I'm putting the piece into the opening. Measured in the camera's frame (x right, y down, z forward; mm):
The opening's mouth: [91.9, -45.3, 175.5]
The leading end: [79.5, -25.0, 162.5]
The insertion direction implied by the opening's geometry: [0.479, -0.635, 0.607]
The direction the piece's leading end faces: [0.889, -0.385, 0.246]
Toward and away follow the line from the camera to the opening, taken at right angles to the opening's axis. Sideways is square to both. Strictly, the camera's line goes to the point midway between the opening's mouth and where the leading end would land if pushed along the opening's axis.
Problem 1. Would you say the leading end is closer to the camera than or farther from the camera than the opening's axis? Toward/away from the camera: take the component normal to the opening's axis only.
farther
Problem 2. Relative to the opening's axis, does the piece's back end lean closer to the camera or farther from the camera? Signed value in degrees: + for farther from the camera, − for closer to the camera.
3
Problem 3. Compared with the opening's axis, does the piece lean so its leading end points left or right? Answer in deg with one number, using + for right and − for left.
35
